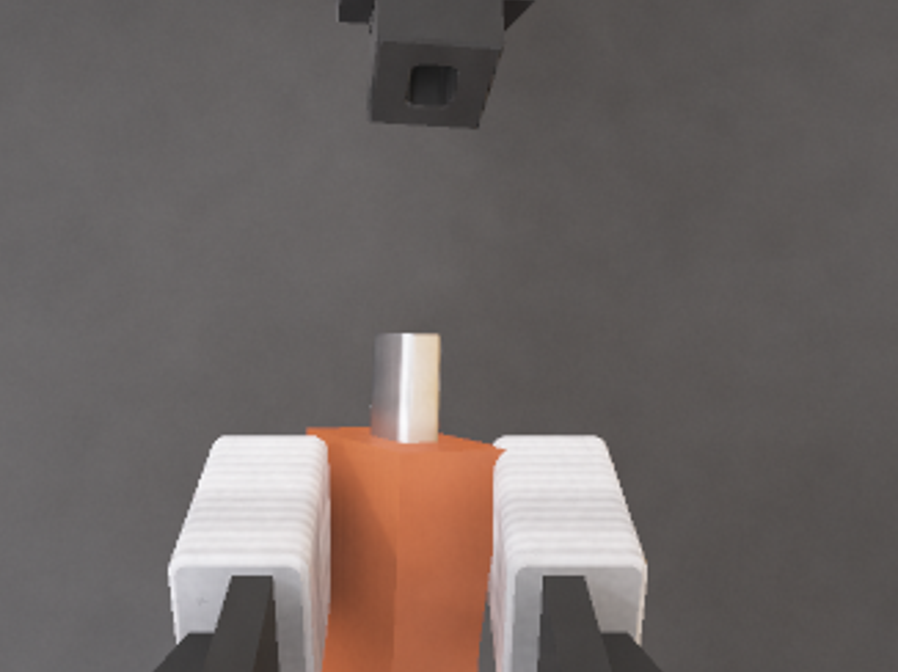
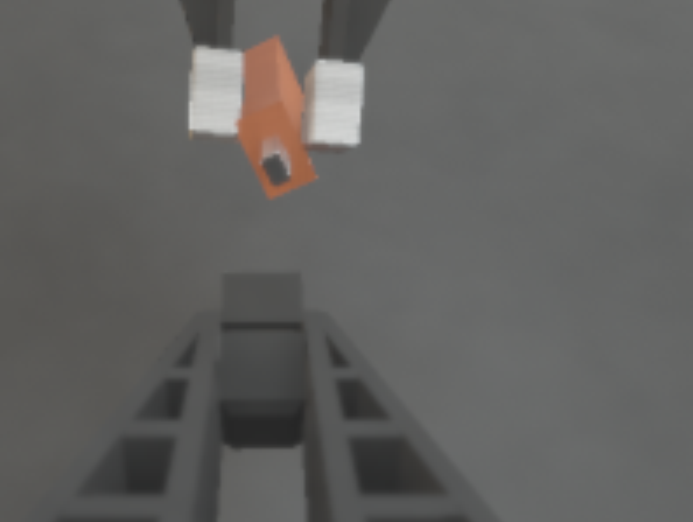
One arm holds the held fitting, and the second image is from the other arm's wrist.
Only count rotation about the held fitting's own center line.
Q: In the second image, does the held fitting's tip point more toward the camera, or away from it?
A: Toward
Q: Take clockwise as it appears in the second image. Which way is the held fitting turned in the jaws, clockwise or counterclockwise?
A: Counterclockwise
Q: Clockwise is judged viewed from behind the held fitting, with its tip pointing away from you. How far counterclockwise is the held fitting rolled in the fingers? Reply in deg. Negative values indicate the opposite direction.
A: -31
